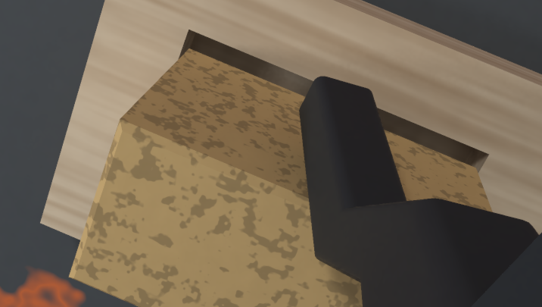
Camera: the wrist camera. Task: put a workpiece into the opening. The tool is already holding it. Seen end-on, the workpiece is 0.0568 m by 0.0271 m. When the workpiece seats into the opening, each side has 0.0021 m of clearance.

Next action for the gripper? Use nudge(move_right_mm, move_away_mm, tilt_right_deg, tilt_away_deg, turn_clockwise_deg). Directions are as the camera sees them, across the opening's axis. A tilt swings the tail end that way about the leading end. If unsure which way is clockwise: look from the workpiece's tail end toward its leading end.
nudge(0.2, 0.0, 0, 0, 0)
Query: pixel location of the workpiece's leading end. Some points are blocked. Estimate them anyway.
(304, 167)
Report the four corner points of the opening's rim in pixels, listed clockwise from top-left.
(188, 29), (489, 154), (414, 282), (140, 166)
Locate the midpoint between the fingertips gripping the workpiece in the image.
(285, 192)
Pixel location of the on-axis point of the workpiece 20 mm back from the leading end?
(294, 216)
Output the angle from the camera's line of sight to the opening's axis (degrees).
24
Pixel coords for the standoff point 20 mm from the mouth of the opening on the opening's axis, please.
(296, 207)
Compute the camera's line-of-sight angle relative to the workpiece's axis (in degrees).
24
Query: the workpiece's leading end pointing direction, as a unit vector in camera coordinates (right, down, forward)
[0.17, -0.35, 0.92]
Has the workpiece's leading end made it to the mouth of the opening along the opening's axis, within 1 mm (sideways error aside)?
no
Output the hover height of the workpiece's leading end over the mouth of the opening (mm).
3.1
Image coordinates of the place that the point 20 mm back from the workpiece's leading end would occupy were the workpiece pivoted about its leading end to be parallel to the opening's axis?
(293, 216)
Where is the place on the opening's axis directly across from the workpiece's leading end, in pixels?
(304, 167)
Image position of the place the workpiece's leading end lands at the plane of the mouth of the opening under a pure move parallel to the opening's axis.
(305, 160)
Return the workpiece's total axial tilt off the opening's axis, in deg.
0
